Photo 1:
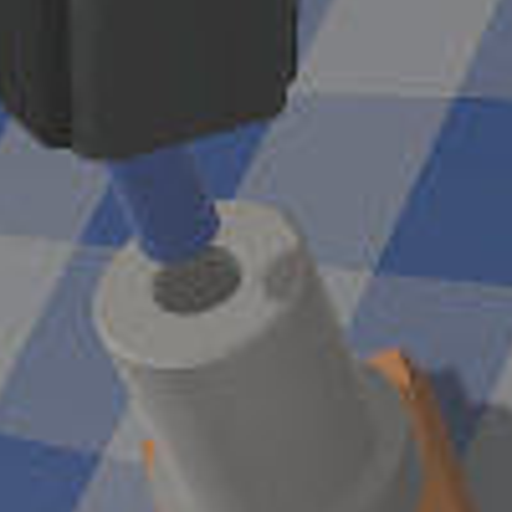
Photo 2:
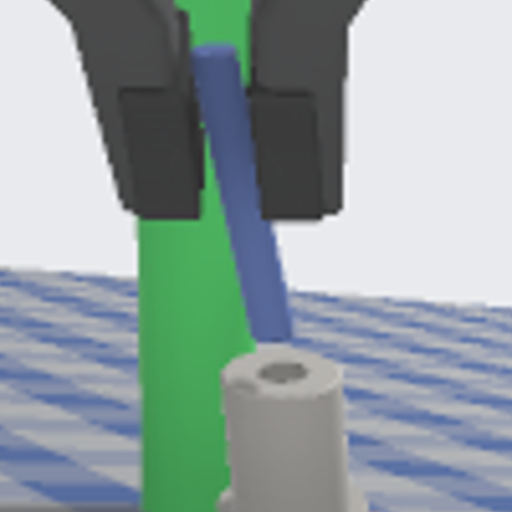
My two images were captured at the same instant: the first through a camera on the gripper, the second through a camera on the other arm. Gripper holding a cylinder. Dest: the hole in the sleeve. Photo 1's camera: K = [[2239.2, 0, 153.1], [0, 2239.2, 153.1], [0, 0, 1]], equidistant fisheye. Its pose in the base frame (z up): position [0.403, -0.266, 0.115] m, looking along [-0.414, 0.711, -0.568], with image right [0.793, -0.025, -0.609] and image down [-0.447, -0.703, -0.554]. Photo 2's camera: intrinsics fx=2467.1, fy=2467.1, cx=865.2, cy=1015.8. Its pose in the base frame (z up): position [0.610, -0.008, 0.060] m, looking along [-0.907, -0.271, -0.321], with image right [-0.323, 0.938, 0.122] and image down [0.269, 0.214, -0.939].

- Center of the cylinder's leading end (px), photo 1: [179, 233]
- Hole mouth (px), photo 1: [198, 277]
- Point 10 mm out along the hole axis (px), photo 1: [147, 165]
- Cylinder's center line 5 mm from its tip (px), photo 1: [158, 181]
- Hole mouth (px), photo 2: [281, 372]
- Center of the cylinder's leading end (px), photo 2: [273, 336]
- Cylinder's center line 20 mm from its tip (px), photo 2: [237, 169]
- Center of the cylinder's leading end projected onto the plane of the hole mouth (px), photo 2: [276, 371]
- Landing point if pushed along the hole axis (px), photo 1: [202, 282]
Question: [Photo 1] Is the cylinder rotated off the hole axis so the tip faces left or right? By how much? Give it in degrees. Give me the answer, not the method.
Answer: 1 degree left
